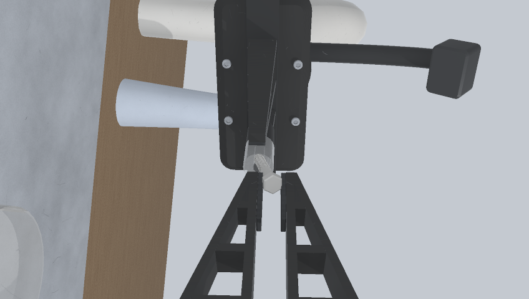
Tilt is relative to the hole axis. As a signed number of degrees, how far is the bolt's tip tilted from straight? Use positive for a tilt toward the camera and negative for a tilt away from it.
-9°
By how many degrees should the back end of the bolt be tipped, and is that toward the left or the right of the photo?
12°, toward the left.
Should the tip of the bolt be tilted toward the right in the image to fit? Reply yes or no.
yes
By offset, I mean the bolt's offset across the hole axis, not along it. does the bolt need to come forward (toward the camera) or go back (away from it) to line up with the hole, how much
back, 5.1 mm
